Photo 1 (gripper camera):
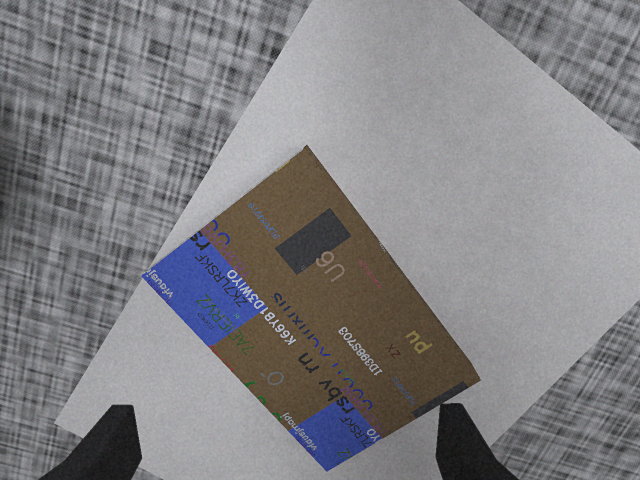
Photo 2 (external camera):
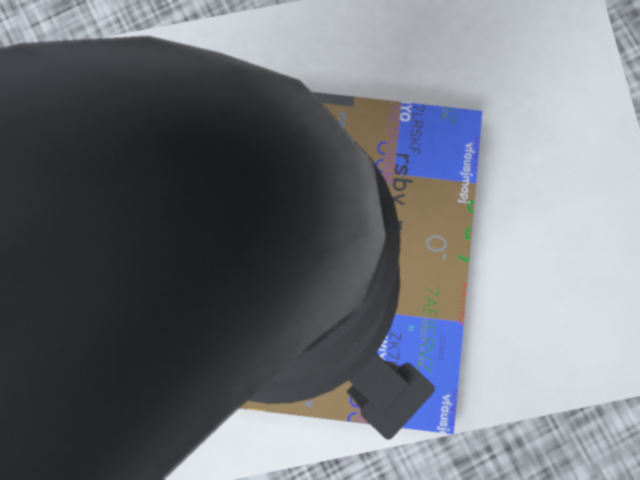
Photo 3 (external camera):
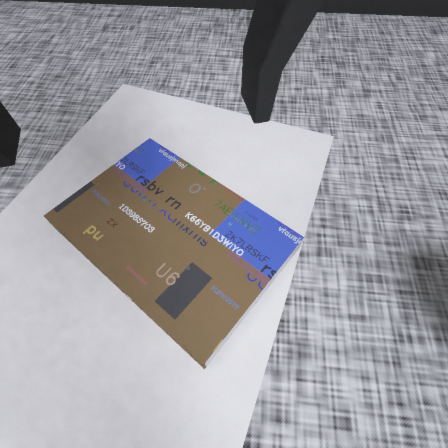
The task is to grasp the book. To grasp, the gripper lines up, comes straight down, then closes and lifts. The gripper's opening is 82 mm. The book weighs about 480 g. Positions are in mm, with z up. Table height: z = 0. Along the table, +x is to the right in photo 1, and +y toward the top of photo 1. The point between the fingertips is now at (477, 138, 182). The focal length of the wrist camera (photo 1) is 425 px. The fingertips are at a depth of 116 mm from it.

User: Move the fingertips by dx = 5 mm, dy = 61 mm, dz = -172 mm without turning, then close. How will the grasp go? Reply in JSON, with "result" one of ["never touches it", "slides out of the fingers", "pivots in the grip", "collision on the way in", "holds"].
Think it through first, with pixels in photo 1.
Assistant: Open fingertips: (248, 148) and (381, 147)
Their height above the table: 10 mm
Way in: clear.
The fingers overlap it by 12 mm from their tips.
They meet a corner or a slope.
That's too steep for friction to hold.
Answer: {"result": "slides out of the fingers"}

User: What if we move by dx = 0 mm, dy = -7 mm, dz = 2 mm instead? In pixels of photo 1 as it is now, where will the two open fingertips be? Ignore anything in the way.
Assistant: (138, 456) and (437, 456)

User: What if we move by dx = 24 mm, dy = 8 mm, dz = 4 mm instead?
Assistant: (220, 417) and (537, 416)

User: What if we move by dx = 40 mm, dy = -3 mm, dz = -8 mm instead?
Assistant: (287, 421) and (567, 420)

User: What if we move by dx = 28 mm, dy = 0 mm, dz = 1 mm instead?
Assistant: (238, 437) and (542, 436)

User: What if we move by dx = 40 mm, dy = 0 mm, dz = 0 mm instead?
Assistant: (283, 433) and (584, 432)

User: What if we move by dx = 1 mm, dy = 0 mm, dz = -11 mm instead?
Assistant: (155, 405) and (429, 403)

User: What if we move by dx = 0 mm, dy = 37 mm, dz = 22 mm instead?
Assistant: (67, 362) and (482, 360)
